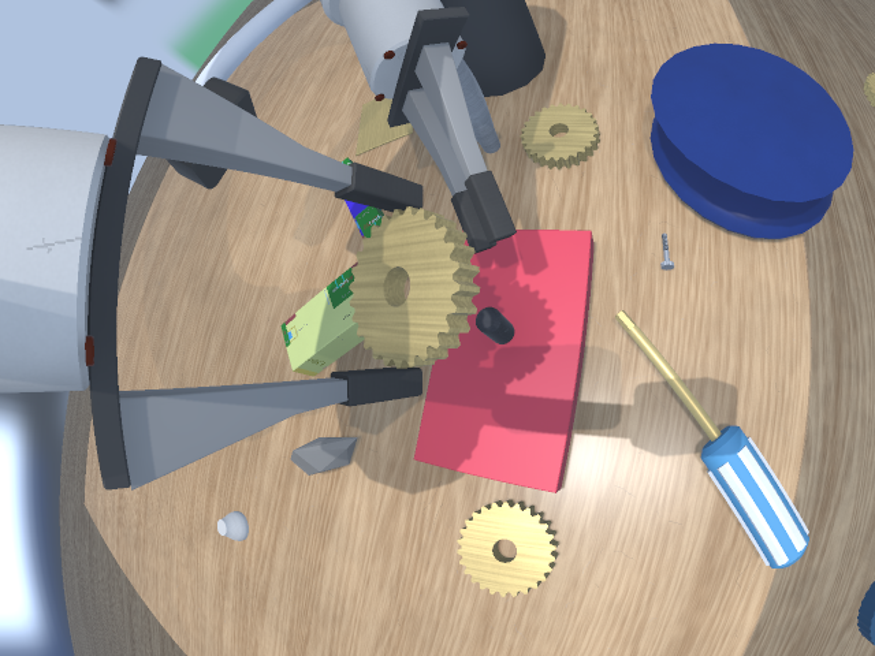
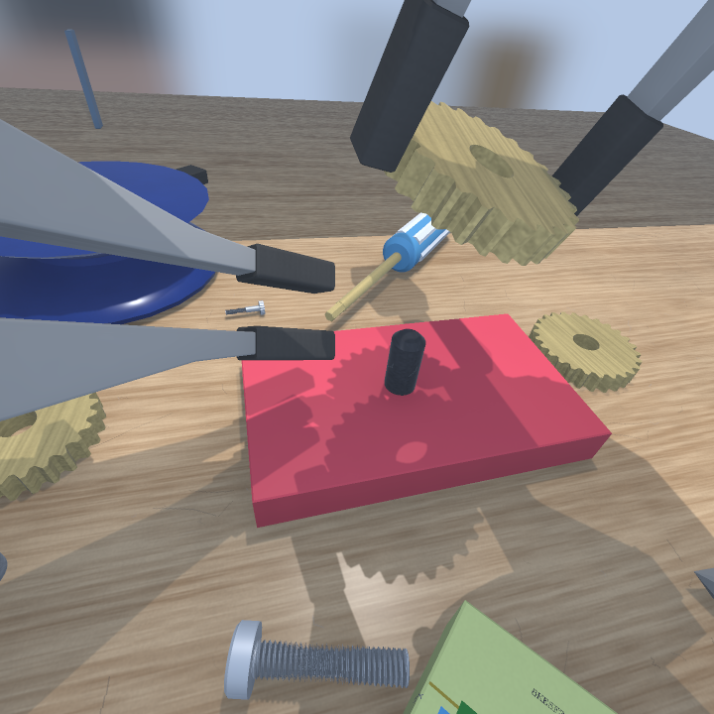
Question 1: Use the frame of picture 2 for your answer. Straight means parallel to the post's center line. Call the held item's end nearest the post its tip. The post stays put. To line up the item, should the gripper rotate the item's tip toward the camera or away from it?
Rotate the tip 5° toward the camera.
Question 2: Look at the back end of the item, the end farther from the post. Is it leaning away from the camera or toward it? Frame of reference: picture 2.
Toward it
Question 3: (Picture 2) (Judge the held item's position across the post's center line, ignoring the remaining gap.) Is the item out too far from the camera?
No
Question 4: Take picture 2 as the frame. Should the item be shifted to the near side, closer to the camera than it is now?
No
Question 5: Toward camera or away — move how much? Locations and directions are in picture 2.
2.2 mm away from the camera.
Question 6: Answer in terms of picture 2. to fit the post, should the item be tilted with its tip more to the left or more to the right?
right
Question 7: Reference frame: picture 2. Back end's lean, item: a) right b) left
a
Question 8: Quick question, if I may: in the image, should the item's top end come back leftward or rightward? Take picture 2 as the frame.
It should come back 21° leftward.
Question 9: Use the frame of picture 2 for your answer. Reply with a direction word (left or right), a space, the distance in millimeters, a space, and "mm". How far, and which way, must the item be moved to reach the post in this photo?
left 7.2 mm
